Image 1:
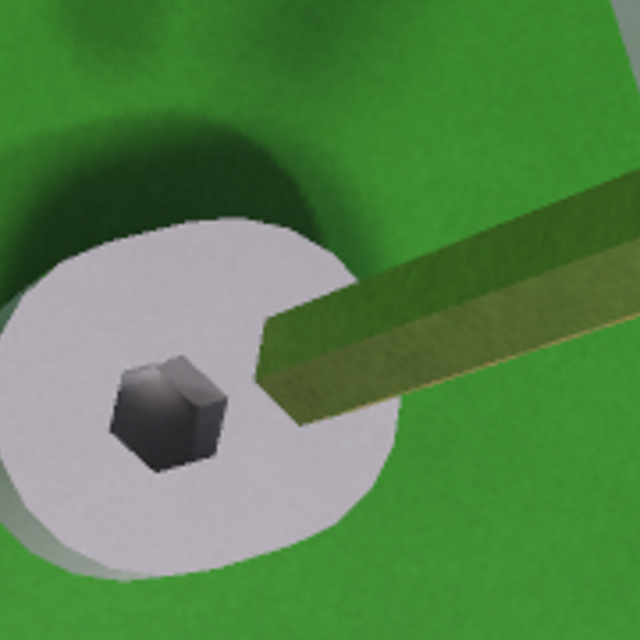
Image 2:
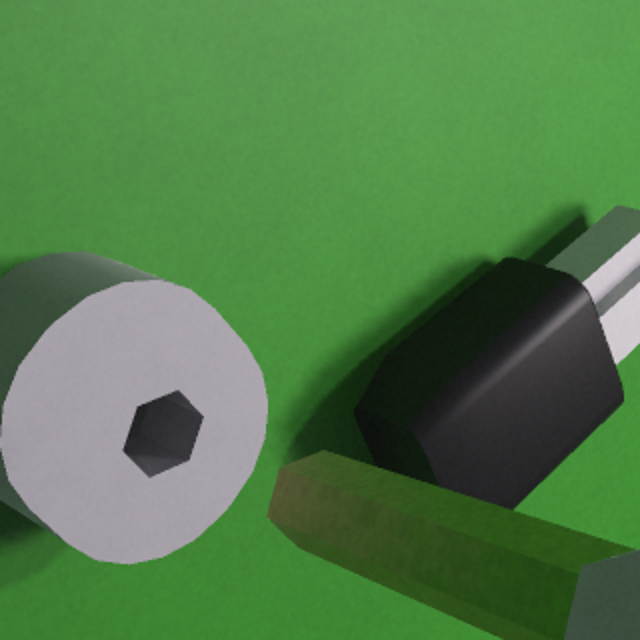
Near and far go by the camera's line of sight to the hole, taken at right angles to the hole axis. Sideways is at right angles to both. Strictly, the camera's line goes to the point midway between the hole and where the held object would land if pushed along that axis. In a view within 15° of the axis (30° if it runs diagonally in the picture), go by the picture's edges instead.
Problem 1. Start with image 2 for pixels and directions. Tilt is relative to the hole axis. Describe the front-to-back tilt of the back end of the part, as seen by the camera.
Leaning toward the camera

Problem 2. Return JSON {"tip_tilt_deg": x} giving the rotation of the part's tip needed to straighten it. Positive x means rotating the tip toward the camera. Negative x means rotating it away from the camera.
{"tip_tilt_deg": 14}

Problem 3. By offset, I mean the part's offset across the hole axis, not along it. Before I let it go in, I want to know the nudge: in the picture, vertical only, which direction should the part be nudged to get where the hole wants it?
Down

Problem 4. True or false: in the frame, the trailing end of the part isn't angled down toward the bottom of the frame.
True

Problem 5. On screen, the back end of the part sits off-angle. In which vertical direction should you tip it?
Down

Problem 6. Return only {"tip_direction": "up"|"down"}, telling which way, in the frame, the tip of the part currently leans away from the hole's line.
{"tip_direction": "down"}

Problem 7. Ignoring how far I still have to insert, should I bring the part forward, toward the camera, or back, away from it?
I should bring it back.
